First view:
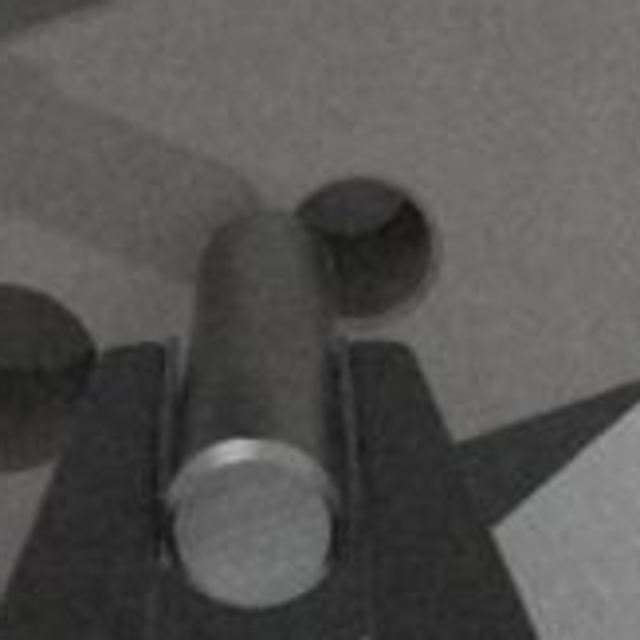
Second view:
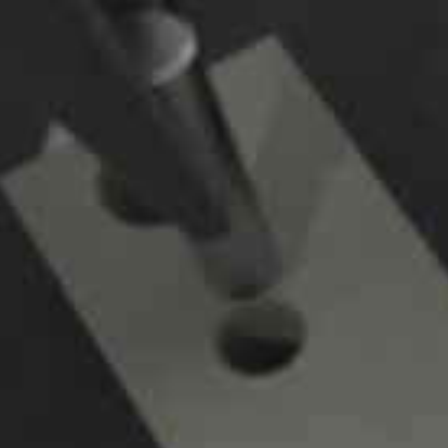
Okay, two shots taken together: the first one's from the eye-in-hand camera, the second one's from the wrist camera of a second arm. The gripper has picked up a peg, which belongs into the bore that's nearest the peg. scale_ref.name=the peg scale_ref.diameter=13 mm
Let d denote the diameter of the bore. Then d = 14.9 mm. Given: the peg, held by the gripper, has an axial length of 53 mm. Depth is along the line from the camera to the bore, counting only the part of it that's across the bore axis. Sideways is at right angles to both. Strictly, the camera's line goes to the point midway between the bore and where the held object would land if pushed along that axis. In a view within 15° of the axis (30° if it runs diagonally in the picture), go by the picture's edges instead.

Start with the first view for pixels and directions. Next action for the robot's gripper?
Shift the peg 9.0 mm right and 0.9 mm away from the camera. Then slide it straight in.
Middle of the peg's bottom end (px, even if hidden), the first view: [266, 270]
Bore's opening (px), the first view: [357, 252]
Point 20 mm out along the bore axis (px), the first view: [368, 333]
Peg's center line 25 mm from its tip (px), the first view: [261, 374]
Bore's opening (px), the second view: [258, 334]
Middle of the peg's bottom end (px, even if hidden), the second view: [244, 271]
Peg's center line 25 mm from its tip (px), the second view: [202, 174]
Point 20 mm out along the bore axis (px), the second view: [224, 266]
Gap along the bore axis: 5.3 mm
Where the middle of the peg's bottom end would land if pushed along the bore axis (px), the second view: [253, 288]
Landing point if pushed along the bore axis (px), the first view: [266, 250]
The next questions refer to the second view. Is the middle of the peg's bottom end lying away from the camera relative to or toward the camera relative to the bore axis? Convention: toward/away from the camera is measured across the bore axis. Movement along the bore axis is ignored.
Away
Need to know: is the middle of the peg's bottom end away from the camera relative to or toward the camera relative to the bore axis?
Away
